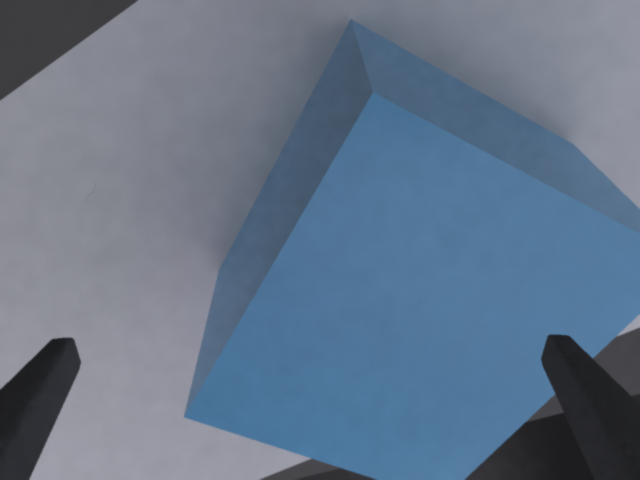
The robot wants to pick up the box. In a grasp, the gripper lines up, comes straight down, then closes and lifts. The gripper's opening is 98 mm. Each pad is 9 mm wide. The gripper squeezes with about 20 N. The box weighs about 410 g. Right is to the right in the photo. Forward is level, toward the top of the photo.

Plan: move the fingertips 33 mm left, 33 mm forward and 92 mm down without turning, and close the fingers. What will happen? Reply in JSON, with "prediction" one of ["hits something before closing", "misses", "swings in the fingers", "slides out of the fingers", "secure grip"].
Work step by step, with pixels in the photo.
Open fingertips: (51, 69) and (361, 69)
Their height above the table: 62 mm
Way in: a finger hits the box at (372, 118).
Answer: {"prediction": "hits something before closing"}

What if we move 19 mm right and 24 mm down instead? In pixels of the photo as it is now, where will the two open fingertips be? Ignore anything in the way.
(191, 280) and (587, 278)

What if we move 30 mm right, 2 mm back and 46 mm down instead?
(242, 241) and (589, 239)
